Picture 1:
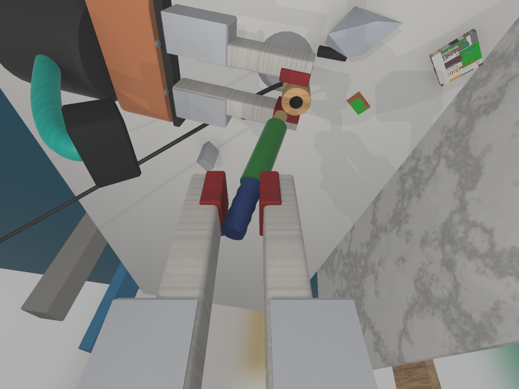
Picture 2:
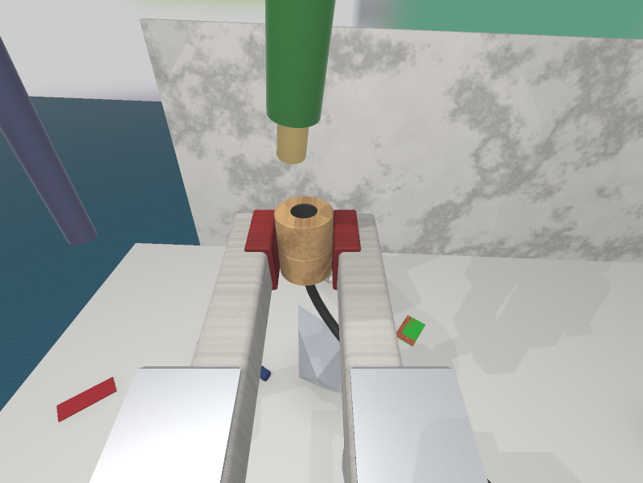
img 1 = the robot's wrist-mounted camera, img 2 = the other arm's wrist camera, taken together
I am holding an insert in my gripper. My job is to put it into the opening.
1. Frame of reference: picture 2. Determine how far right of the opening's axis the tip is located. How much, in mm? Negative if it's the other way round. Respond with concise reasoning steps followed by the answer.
Tip at [291, 155], opening at [303, 210]
Gap along the axis ≈ 23.6 mm
Pushed straight in, it lands at [295, 227]
Its miss has a component of 8.9 px left
Scale that way ≈ 3.04 px/mm
Offset = 8.9 / 3.04 = 2.9 mm
Answer: -2.9
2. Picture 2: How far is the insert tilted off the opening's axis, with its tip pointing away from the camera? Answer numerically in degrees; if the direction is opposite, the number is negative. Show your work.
If it were straight, the insert would be seen about 67° from end-on
It's seen about 56° from end-on
Its rear end leans 67 - 56 = 11° closer to the camera, so its tip points farther from the camera
Answer: 11
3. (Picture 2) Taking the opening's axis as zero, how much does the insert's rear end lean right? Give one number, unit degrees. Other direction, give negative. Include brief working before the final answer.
Tip at [291, 155]
30 mm back along its center line: [299, 23]
If it were straight, that would be at [282, 17]
The difference has a component of 16.1 px right
At about 4.97 px/mm, that's 16.1 / 4.97 = 3.2 mm
Its rear end leans asin(3.2 / 30) = 6° that way, so its tip points left
Answer: 6
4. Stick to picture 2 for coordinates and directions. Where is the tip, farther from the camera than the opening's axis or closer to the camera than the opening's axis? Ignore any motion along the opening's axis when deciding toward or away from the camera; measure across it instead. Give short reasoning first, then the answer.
Picture 2: tip at [291, 155], opening at [303, 210]
Picture 1: tip at [281, 115], opening at [296, 102]
Let g be the gap along the axis, d the offset away from picture 2's camera, and s the offset to the right in picture 2
s ≈ -2.9 mm
In picture 2 it looks 14.7 mm out along the axis: 0.84 g + 0.54 d + 0.01 s = 14.7
In picture 1 it looks -9.2 mm across the axis (right is positive): 0.99 d - 0.14 s = -9.2
Solving: g = 23.8 mm, d = -9.7 mm
Answer: Closer
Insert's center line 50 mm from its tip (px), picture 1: [256, 173]
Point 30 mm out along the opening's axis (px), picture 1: [296, 126]
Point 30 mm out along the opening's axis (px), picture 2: [300, 120]
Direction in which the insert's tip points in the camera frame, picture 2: [-0.12, 0.65, 0.75]
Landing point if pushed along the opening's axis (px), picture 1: [282, 97]
